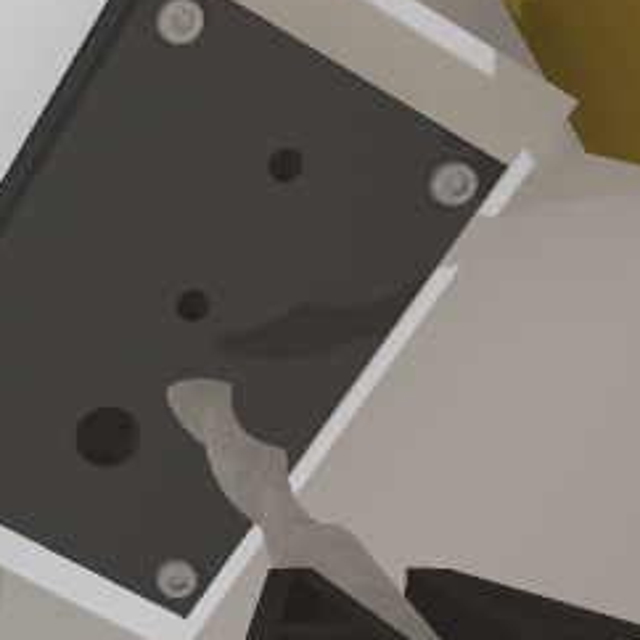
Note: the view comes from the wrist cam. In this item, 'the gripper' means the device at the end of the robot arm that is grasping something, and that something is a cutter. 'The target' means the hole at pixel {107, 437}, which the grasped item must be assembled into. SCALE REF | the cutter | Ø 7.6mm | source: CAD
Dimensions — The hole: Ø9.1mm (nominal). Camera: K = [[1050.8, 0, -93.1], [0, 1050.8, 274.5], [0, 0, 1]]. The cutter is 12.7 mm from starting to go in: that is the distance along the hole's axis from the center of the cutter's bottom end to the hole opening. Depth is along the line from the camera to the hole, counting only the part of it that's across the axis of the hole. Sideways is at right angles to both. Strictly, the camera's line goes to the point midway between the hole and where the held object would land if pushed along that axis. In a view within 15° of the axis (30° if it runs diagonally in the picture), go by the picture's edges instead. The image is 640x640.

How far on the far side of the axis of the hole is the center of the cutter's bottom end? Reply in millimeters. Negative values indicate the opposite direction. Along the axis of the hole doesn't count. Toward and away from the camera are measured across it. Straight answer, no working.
-6.0
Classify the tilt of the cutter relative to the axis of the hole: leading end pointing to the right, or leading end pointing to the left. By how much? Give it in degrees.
0°
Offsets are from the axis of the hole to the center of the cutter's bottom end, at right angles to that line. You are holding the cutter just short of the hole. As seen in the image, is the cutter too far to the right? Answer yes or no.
Yes
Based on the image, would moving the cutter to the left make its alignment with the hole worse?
No
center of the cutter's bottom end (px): (196, 391)
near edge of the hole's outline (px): (92, 411)
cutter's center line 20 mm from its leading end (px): (246, 460)
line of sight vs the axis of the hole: 26°
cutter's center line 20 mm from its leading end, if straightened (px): (246, 460)
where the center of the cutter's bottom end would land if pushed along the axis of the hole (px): (172, 357)
